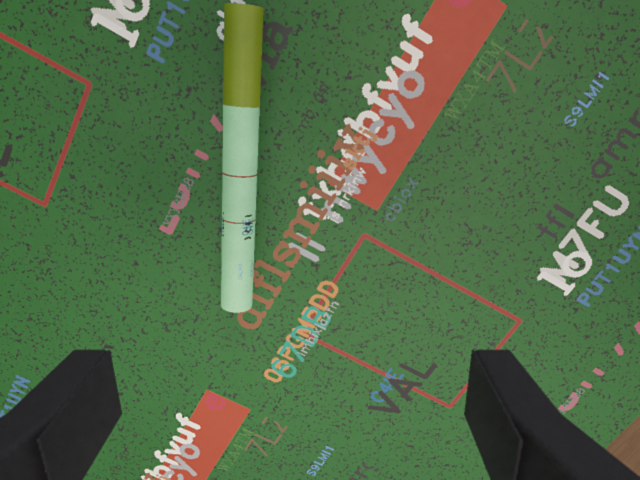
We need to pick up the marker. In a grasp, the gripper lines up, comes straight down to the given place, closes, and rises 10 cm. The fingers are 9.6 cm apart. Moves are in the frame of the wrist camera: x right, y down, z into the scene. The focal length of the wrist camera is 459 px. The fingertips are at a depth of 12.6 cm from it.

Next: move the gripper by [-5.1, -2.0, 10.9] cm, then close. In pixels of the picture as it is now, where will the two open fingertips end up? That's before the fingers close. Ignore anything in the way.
[110, 277] and [297, 276]

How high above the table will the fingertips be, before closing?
0.8 cm

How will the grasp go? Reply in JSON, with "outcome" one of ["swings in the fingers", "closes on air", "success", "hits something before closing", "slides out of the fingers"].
{"outcome": "success"}

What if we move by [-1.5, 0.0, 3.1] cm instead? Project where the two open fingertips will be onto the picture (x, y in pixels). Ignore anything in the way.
[113, 353] and [393, 353]

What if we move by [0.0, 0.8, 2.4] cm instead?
[149, 383] and [443, 384]

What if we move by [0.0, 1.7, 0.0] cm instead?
[116, 445] and [467, 446]

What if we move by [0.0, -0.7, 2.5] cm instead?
[150, 338] and [443, 338]

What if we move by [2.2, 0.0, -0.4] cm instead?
[192, 386] and [554, 387]

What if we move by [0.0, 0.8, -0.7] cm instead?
[104, 422] and [476, 422]

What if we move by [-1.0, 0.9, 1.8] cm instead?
[109, 393] and [416, 393]

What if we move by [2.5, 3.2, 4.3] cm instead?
[237, 432] and [499, 433]
